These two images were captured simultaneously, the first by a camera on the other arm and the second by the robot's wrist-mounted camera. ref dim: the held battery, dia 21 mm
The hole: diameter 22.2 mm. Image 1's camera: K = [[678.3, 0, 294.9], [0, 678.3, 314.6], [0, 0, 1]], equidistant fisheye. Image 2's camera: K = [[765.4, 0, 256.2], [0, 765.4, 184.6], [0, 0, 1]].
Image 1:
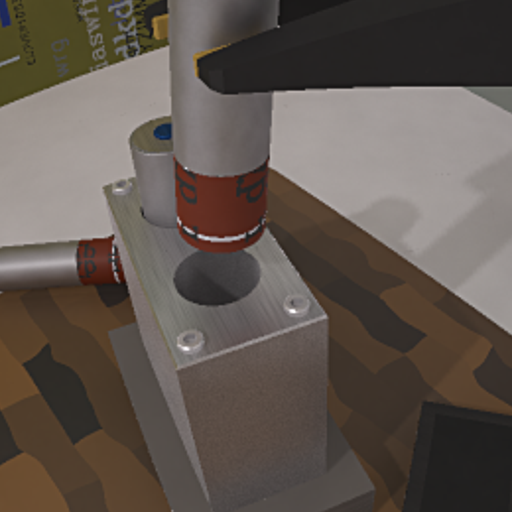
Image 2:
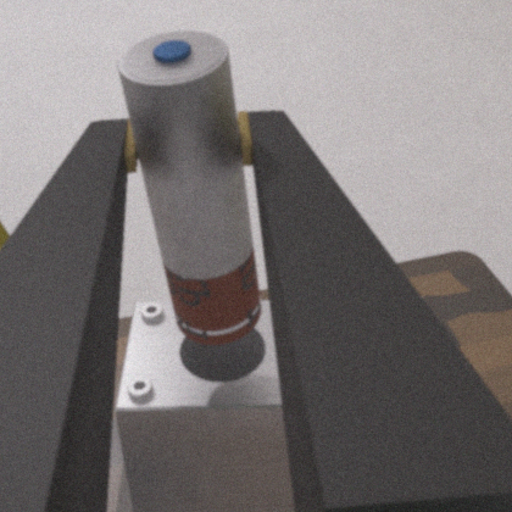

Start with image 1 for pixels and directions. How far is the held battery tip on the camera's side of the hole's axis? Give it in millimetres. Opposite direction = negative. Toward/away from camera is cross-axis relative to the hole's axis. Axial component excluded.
-0.5
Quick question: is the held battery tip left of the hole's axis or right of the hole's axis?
right
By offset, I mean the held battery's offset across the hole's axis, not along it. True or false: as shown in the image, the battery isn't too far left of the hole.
True
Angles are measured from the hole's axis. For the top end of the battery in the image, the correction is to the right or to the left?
left
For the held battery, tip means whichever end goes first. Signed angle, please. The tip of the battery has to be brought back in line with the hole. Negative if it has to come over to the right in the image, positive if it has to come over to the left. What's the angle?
-5°
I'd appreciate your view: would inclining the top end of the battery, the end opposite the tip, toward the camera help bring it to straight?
No
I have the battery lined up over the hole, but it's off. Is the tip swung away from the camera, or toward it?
Away from the camera.
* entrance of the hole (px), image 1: (217, 274)
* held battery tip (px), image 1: (221, 224)
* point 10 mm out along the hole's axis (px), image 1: (212, 244)
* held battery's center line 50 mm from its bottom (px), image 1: (222, 29)
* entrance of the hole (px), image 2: (222, 349)
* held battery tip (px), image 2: (218, 312)
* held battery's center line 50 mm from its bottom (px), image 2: (188, 142)
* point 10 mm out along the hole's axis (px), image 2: (220, 320)
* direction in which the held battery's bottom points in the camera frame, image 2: [0.09, 0.79, 0.61]
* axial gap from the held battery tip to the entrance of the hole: 15.2 mm
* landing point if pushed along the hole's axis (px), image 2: (221, 357)
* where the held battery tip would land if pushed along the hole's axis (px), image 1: (227, 272)
